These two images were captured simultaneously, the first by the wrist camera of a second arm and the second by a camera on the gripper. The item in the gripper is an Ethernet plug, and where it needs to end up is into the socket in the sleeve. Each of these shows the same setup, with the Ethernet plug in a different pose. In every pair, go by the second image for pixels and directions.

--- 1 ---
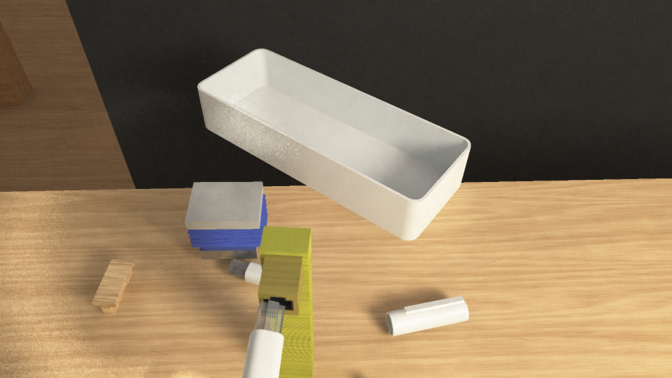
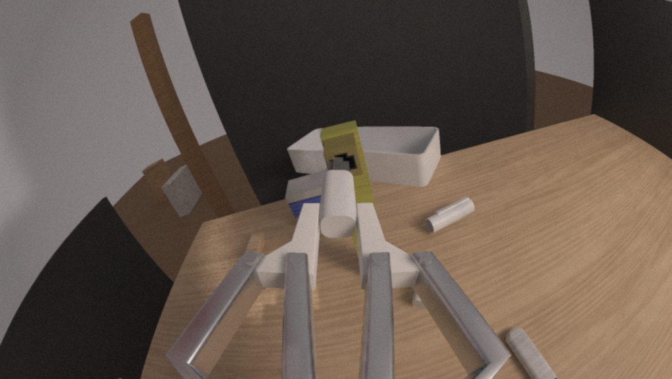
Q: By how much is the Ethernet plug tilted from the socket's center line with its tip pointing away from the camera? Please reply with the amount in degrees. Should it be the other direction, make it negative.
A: -2
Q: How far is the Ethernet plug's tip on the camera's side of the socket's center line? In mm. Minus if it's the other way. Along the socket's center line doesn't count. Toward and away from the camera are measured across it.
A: -0.3
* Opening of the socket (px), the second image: (343, 164)
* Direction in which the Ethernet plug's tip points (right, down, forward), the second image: [0.00, -0.57, 0.82]

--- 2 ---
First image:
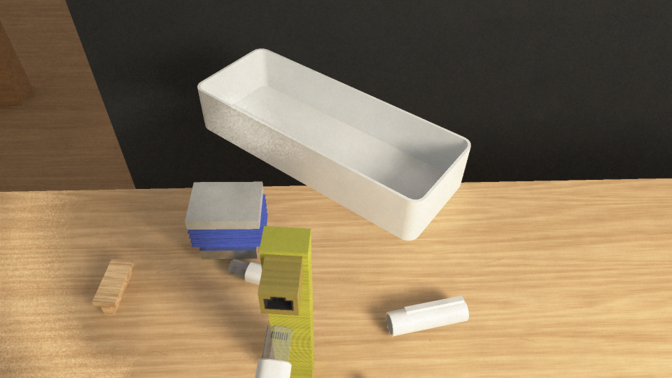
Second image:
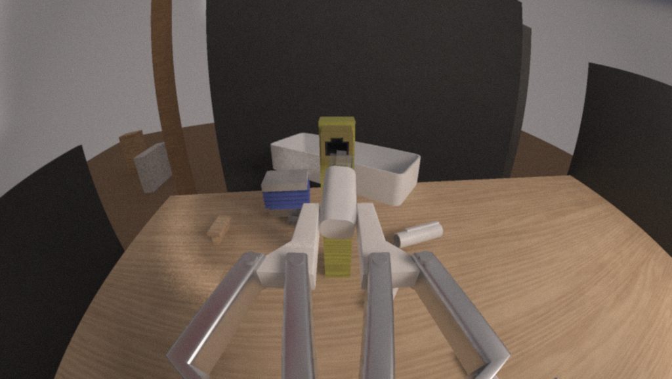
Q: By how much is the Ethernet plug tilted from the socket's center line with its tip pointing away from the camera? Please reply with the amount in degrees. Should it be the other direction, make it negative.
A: -13
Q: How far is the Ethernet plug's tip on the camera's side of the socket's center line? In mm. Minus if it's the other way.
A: -2.2
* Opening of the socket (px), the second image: (336, 148)
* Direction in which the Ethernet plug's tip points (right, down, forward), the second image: [0.04, -0.66, 0.75]
